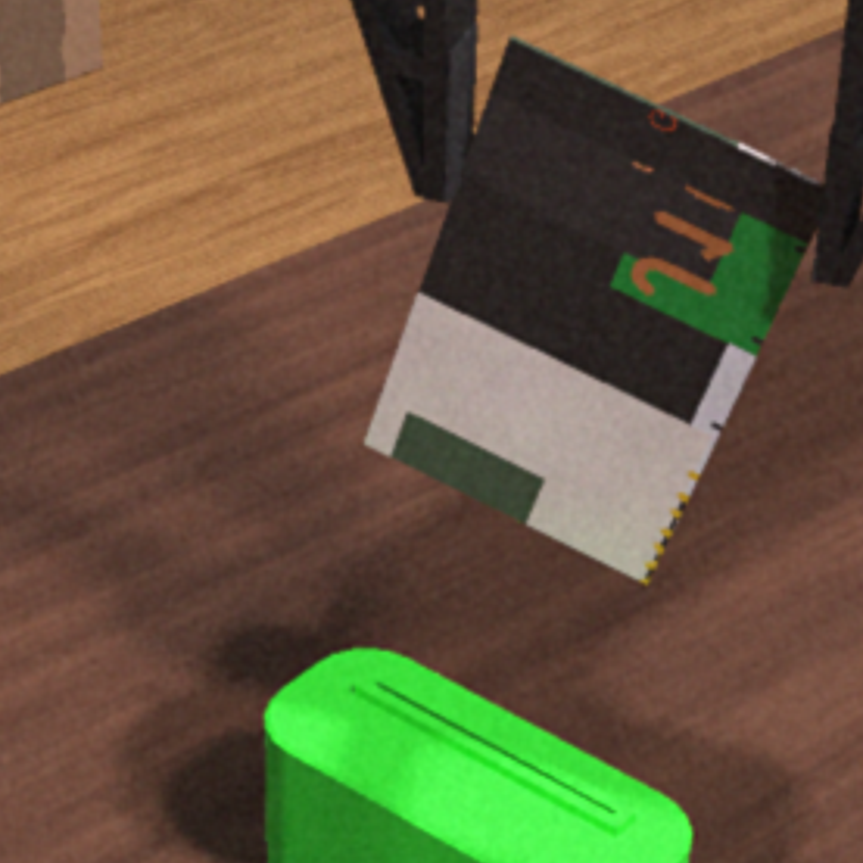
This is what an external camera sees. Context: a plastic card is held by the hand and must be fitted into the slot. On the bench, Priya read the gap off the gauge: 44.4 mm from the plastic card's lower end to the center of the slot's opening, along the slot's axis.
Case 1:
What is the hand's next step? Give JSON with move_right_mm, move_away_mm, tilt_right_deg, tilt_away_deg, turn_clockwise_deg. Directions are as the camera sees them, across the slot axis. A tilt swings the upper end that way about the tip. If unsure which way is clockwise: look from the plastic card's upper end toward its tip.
{"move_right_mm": -0.3, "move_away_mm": -9.4, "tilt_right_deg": -15, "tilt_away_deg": 7, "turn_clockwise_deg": 18}
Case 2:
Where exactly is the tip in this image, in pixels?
(505, 512)
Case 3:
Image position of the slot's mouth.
(492, 746)
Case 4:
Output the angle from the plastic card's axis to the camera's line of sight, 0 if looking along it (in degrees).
49°
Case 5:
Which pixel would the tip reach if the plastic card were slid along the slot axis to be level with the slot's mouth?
(495, 712)
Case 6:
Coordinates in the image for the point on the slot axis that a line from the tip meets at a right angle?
(501, 545)
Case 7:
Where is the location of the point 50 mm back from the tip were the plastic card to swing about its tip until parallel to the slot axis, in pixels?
(517, 259)
